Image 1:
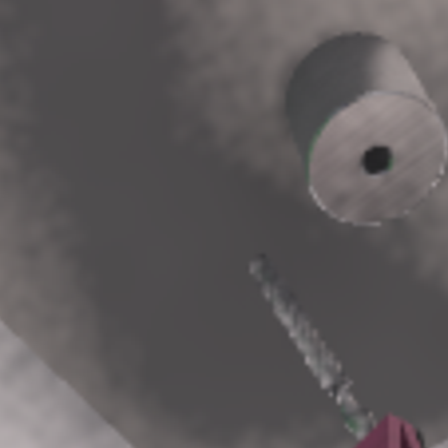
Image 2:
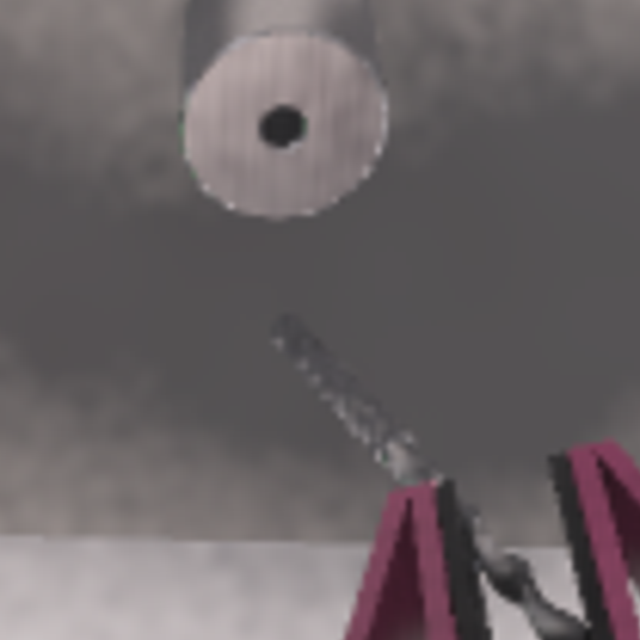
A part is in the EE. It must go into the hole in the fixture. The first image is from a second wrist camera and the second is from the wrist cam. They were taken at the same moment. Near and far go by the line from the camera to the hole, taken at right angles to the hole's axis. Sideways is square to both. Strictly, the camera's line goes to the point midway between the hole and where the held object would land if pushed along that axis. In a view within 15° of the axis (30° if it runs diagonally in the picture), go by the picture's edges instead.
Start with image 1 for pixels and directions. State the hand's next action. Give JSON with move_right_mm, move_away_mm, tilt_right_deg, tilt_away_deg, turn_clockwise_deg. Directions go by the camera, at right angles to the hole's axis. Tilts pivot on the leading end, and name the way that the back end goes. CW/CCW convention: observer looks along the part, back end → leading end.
{"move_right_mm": 17.9, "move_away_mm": -7.1, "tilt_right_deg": -12, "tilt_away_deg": -16, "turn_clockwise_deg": 0}
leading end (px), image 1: (258, 262)
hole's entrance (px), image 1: (377, 161)
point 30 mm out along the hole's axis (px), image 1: (429, 276)
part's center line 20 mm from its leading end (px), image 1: (320, 359)
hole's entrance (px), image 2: (282, 128)
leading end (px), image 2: (285, 328)
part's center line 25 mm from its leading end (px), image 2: (397, 451)
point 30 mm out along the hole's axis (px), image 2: (293, 310)
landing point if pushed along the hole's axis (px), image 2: (285, 325)
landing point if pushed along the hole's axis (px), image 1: (257, 260)

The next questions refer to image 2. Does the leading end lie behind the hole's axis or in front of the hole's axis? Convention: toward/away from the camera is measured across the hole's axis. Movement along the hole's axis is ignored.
behind
